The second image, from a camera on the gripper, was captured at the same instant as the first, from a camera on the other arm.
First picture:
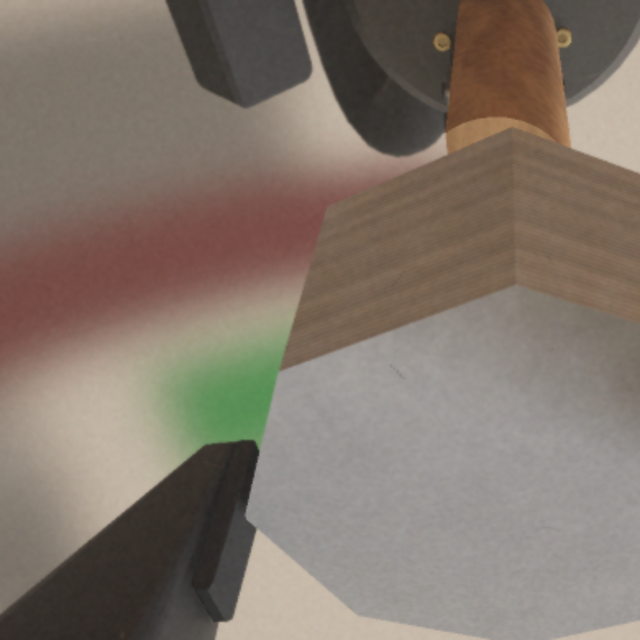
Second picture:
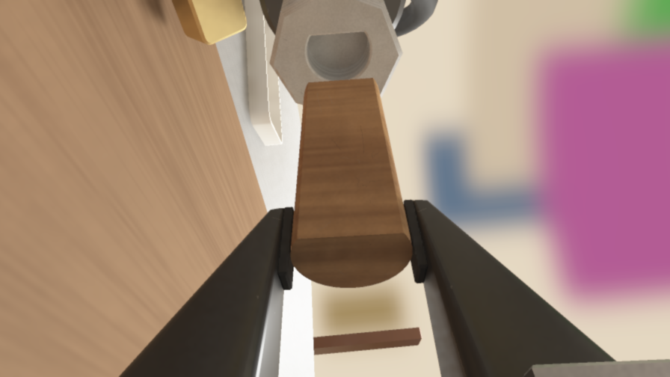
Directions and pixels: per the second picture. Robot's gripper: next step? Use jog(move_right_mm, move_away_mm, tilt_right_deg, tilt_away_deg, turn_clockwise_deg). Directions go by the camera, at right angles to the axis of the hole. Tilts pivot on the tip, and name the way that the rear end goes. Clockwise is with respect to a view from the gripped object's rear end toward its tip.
jog(-0.1, -0.1, 0, 0, 0)
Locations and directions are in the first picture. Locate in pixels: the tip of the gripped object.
(496, 194)
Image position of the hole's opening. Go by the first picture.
(494, 342)
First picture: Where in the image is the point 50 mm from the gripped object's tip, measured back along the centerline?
(497, 63)
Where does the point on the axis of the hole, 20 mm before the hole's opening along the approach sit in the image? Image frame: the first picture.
(495, 249)
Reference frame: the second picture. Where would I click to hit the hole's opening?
(338, 53)
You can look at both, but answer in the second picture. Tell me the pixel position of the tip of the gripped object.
(341, 100)
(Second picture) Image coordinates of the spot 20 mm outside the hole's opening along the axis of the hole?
(340, 77)
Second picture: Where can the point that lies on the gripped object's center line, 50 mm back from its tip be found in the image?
(349, 218)
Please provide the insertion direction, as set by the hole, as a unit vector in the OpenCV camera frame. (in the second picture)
[-0.02, -0.71, 0.71]
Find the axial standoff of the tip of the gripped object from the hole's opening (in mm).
35 mm
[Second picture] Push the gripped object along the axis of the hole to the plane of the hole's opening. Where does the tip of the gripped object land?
(338, 53)
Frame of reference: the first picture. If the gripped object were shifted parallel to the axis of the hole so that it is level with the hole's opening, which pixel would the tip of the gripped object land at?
(495, 342)
